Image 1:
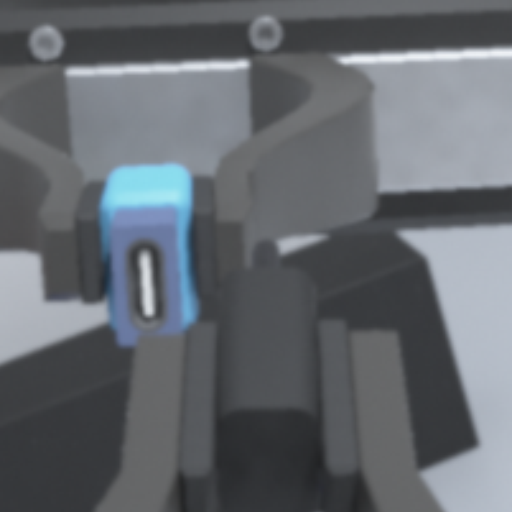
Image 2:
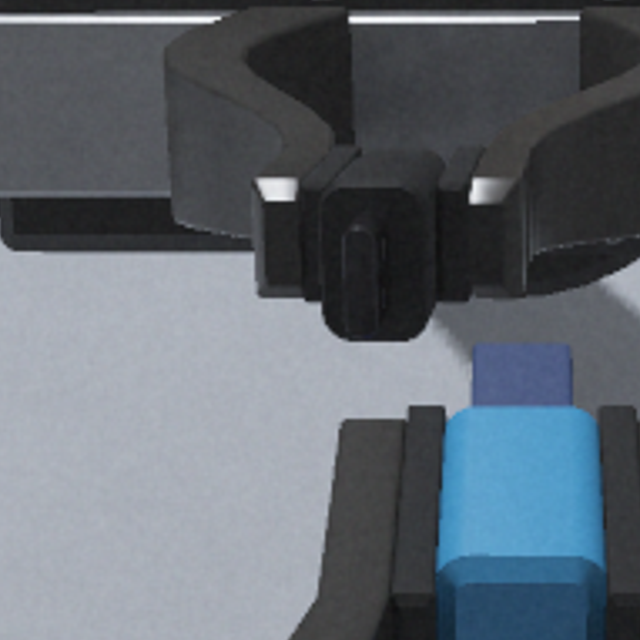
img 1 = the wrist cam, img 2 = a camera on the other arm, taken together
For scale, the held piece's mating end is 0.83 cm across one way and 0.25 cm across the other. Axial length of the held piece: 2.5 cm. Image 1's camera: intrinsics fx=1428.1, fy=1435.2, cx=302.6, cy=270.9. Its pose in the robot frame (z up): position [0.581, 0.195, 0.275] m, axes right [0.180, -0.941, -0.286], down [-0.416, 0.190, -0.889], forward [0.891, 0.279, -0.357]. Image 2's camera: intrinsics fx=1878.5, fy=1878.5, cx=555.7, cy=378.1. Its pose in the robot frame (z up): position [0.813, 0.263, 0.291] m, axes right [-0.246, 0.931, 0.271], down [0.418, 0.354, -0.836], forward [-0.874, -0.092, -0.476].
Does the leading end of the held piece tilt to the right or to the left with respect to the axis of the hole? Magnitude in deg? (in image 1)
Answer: right, 3°

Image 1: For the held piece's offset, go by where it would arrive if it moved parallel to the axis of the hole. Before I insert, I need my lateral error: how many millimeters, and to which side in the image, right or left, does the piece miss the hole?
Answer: 11 mm, right

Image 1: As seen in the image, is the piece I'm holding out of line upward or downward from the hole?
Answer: upward

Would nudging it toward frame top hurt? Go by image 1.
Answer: Yes

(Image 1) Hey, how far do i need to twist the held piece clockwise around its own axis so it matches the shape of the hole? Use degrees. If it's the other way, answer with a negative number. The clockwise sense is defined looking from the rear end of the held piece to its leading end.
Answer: -1

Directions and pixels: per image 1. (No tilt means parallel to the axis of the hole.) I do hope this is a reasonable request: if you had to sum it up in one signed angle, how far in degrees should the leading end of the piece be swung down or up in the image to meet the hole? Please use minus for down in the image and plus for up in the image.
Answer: -20°
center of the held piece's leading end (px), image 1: [266, 275]
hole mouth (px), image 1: [146, 285]
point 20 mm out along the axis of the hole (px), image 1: [139, 347]
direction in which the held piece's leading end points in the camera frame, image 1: [-0.03, -0.57, 0.82]
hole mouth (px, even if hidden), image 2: [522, 418]
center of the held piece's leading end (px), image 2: [359, 284]
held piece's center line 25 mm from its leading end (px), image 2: [402, 218]
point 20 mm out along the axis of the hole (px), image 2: [522, 261]
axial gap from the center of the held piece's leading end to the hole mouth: 11 mm
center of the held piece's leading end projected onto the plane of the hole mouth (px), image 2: [347, 376]
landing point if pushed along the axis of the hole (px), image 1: [260, 245]
